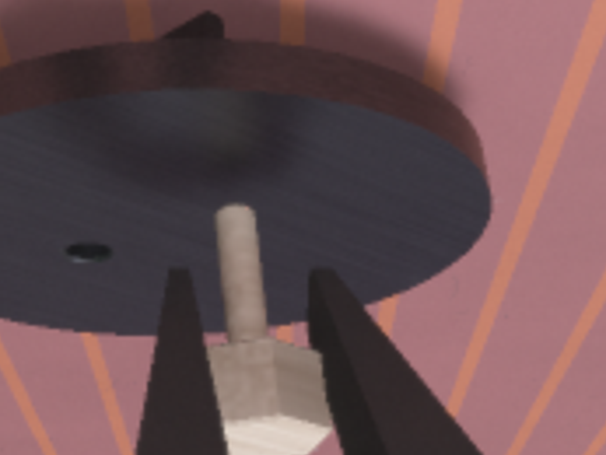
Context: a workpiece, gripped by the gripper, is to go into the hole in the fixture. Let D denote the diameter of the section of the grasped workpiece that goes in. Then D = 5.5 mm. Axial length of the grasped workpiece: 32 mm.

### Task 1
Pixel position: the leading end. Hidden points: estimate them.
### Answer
[234, 210]

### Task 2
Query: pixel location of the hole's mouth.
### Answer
[87, 253]

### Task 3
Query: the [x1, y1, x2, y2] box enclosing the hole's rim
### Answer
[64, 244, 110, 261]

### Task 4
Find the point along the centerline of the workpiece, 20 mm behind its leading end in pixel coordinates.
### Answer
[248, 349]

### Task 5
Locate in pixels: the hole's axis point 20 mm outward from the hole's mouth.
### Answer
[89, 381]

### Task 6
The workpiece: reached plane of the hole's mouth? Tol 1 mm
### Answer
No

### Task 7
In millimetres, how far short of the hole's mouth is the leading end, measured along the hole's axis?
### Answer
3.6 mm

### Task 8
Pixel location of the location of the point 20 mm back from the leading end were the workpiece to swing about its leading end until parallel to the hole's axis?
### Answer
[245, 351]

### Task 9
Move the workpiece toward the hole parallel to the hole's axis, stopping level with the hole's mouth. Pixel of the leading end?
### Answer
[232, 186]

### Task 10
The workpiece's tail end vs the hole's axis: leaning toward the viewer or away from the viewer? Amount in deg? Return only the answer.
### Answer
2 degrees toward

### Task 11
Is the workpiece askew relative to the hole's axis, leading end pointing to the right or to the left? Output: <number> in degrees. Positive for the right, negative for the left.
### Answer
-1

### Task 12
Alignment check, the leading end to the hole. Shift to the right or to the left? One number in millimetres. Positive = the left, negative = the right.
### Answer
21.9

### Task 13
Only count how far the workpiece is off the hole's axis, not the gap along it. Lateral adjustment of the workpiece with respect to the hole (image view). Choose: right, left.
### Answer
Left

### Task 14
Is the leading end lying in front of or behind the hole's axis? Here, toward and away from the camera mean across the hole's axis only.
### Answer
In front
